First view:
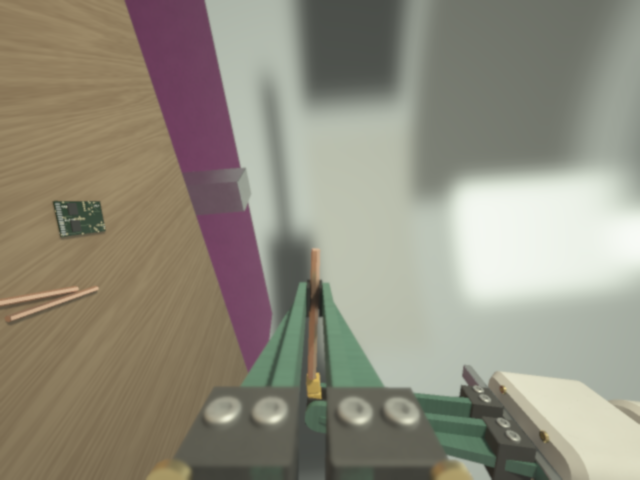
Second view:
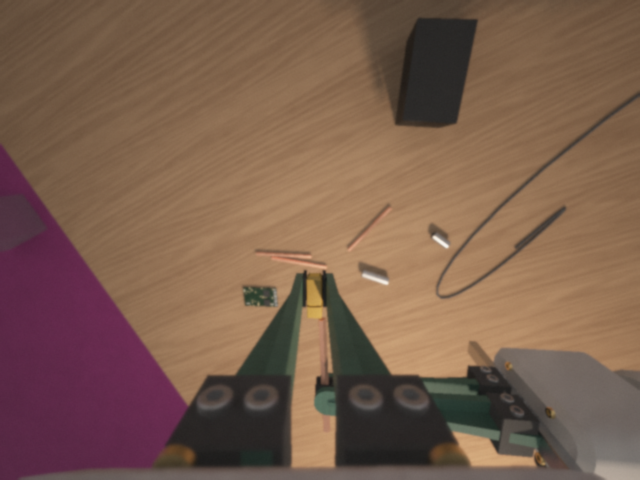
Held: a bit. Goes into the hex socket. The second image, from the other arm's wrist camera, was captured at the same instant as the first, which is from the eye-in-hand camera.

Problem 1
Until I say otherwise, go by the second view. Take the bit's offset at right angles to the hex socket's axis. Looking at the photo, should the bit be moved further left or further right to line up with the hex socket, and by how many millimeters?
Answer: Further left, 4 mm

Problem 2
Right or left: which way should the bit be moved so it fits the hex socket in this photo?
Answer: left

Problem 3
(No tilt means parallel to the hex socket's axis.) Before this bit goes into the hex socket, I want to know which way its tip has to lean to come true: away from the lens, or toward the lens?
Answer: Toward the lens

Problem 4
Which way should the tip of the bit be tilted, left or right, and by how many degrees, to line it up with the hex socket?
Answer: Right, 2 degrees

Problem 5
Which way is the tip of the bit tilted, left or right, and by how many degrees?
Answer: Left, 2 degrees
